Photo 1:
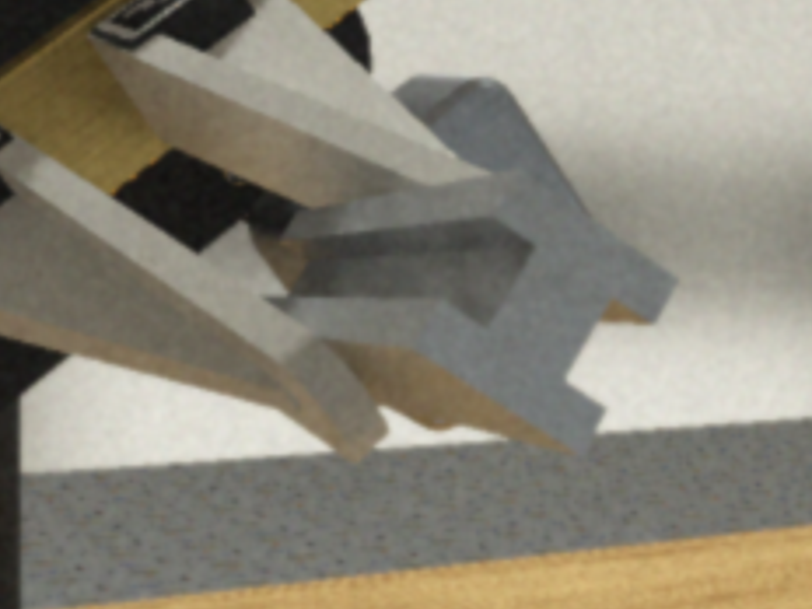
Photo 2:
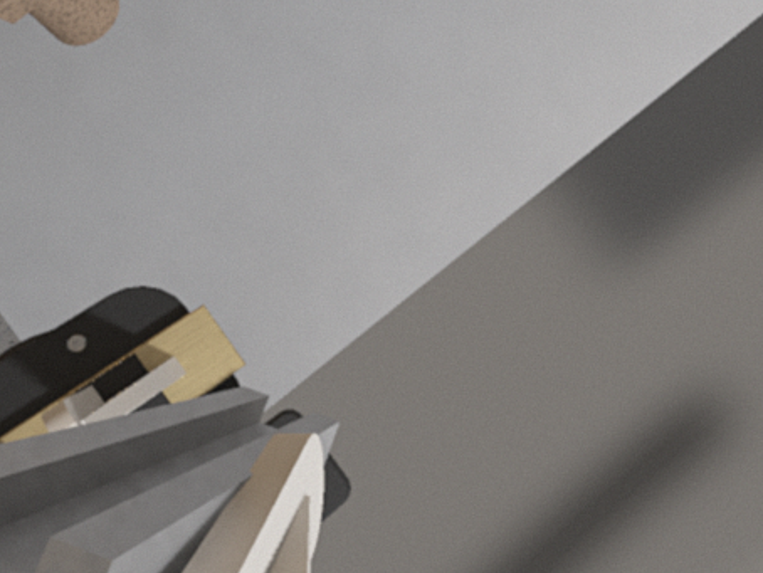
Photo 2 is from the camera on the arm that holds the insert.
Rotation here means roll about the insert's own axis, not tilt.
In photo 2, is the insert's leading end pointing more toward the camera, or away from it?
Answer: Away

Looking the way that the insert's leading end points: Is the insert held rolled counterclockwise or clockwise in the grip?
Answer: Clockwise
